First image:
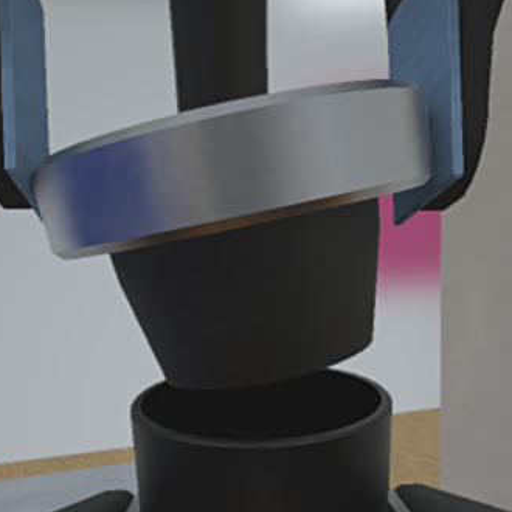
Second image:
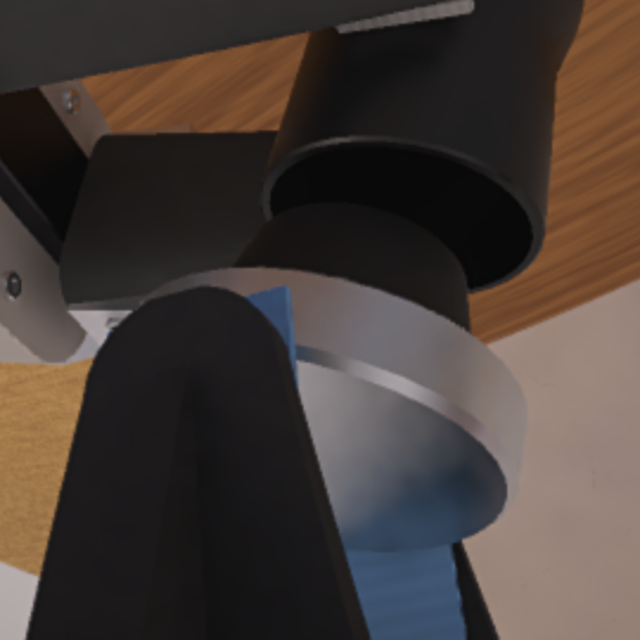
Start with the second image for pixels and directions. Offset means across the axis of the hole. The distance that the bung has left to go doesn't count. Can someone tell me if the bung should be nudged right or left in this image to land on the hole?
It should be nudged right.
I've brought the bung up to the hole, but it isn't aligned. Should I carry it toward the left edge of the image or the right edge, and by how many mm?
The right edge, 3.7 mm
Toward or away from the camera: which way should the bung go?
Toward the camera
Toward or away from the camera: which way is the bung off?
Away from the camera
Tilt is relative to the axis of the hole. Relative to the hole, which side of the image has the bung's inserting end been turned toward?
Right
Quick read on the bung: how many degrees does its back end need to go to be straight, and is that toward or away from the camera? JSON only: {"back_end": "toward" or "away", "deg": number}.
{"back_end": "away", "deg": 9}
